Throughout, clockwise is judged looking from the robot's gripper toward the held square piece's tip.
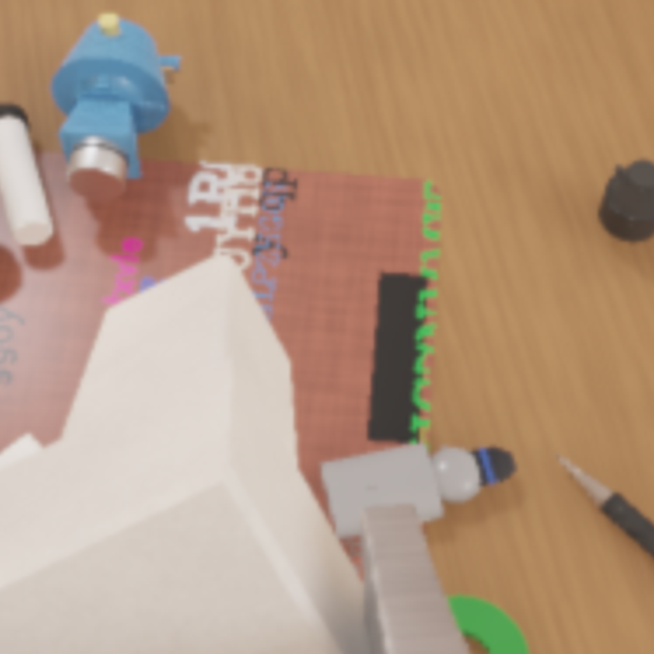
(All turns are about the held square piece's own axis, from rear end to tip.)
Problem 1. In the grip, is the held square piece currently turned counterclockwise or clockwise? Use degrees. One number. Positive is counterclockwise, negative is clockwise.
24
